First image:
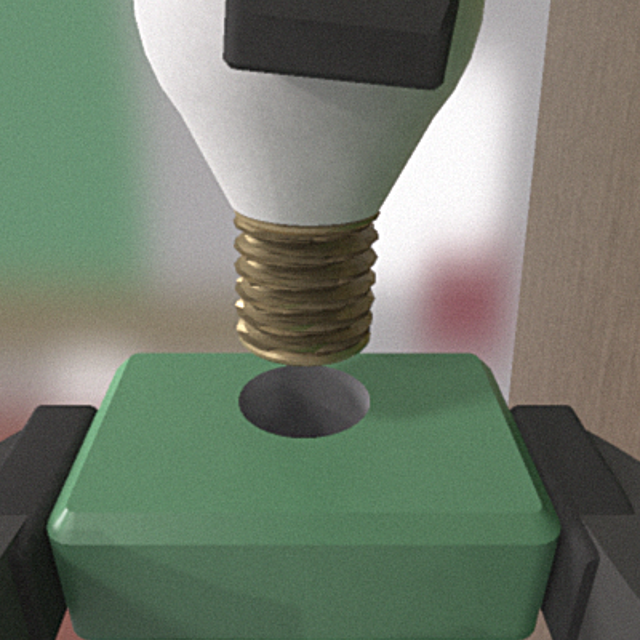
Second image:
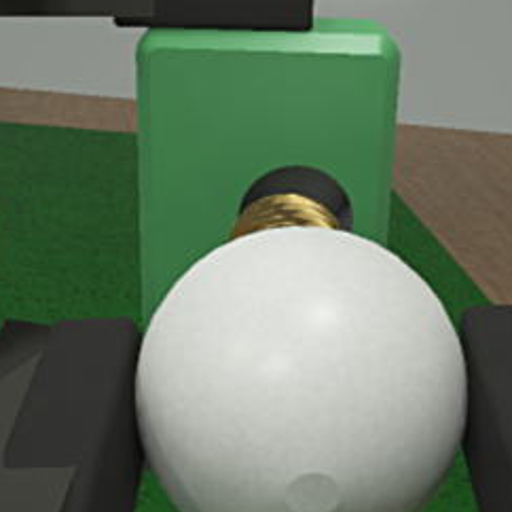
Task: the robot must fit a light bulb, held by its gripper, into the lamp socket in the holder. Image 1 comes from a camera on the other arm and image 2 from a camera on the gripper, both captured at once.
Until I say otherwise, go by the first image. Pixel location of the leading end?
[304, 336]
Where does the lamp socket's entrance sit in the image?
[304, 398]
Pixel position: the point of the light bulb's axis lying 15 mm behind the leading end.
[306, 219]
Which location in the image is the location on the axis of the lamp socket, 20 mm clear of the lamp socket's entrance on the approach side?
[304, 259]
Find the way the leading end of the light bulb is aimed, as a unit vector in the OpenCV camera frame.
[-0.01, 0.88, 0.47]
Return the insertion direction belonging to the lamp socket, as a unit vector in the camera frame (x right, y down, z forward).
[0.00, 0.86, 0.50]
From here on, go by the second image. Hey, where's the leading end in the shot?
[285, 246]
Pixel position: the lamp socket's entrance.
[295, 220]
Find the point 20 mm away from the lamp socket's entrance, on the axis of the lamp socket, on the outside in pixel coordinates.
[298, 274]
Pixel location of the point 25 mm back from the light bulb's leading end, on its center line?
[294, 332]
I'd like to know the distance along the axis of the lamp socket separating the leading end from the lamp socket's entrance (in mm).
10.4 mm
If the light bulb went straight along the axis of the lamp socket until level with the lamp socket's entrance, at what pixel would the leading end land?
[284, 220]
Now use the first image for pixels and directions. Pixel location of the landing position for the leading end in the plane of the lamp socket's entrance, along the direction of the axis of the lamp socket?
[304, 405]
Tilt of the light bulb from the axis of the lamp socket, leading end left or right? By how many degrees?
left, 1 degree
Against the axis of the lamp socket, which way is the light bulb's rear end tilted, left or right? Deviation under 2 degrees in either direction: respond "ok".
ok
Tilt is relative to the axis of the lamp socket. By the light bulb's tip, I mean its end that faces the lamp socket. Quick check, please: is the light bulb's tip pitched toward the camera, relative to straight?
Yes
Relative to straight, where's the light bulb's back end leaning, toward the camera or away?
It's leaning away from the camera.
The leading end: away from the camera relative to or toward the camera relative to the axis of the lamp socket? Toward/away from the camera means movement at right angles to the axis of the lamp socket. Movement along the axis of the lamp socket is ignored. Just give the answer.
toward
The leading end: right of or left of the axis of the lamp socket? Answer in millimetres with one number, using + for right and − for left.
+0.1
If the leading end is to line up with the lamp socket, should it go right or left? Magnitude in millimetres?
left, 0.1 mm
